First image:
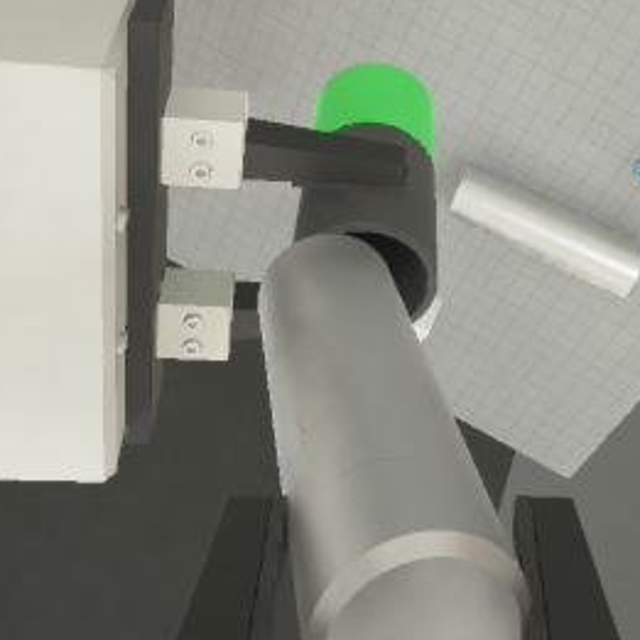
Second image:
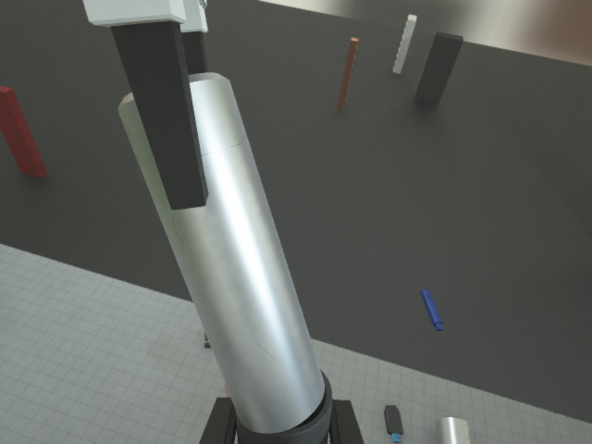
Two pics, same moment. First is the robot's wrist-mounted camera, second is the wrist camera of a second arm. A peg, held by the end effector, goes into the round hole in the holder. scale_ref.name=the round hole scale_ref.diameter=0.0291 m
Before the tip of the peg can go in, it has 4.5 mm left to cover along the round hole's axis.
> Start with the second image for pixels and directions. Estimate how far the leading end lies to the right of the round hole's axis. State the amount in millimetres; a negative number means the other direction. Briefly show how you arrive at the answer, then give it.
Leading end at (282, 400), round hole at (284, 390)
Gap along the axis ≈ 4.5 mm
Pushed straight in, it lands at (282, 410)
Its miss has a component of 0.9 px to the left
Scale that way ≈ 3.0 px/mm
Offset = 0.9 / 3.0 = 0.3 mm
Answer: -0.3
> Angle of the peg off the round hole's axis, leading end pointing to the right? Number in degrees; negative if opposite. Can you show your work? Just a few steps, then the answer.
Leading end at (282, 400)
50 mm back along its center line: (232, 258)
If it were straight, that would be at (286, 266)
The difference has a component of 56.5 px to the left
At about 3.66 px/mm, that's 56.5 / 3.66 = 15.4 mm
Its tail end leans asin(15.4 / 50) = 18° that way, so its leading end points to the right
Answer: 18
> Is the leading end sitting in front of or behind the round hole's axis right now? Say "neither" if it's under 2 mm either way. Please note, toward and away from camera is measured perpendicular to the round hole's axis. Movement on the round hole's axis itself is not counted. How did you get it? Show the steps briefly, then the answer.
The second image: leading end at (282, 400), round hole at (284, 390)
The first image: leading end at (325, 292), round hole at (362, 283)
Let g be the gap along the axis, d the offset away from the second image's camera, and s the offset to the right in the second image
s ≈ -0.3 mm
In the second image it looks -3.1 mm out along the axis: 0.65 g + 0.76 d = -3.1
In the first image it looks -7.9 mm across the axis (right is positive): 1.0 d - 0.06 s = -7.9
Solving: g = 4.5 mm, d = -7.9 mm
Answer: In front
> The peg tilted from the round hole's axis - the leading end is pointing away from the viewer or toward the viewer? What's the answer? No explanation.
Toward
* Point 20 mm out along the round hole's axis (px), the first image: (358, 351)
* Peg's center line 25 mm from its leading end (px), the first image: (341, 349)
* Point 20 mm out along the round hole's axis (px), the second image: (285, 345)
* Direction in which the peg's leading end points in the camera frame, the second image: [0.28, 0.93, 0.25]
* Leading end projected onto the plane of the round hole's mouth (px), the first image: (326, 278)
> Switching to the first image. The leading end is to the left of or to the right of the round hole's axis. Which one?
Left
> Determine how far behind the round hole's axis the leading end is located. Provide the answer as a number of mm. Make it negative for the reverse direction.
-0.6
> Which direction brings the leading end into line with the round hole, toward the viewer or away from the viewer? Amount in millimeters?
0.6 mm away
